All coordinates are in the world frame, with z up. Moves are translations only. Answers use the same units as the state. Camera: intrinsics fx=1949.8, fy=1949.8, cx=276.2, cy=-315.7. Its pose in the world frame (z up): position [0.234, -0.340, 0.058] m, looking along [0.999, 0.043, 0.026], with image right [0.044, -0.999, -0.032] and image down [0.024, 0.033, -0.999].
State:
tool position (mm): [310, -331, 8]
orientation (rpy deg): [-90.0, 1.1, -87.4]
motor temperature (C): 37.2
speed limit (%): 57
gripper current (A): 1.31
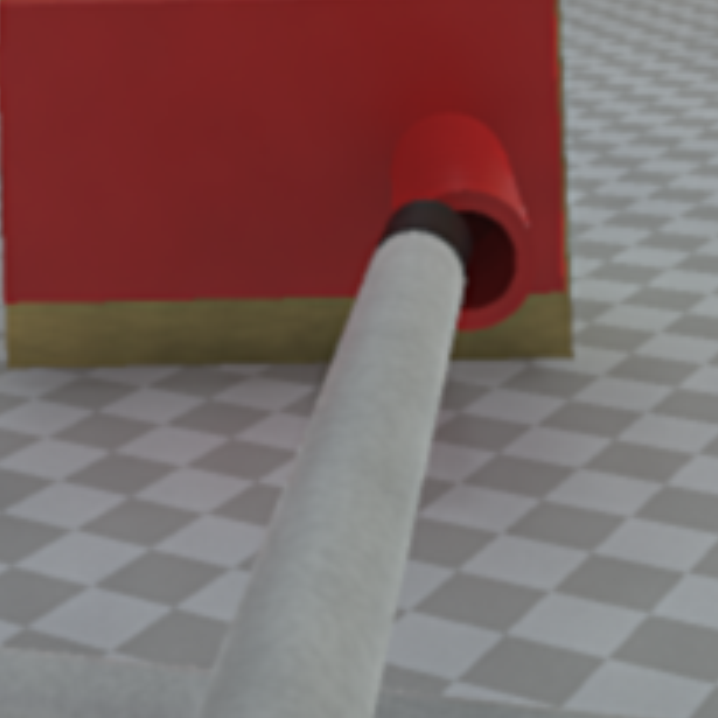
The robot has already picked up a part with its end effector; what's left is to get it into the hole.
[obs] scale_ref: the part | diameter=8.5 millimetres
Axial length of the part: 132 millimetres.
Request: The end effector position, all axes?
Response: [310, -331, 8]

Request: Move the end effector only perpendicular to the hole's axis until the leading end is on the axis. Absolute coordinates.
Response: [310, -335, 5]

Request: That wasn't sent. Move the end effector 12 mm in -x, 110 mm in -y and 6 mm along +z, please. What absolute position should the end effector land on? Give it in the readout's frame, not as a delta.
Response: [298, -441, 14]
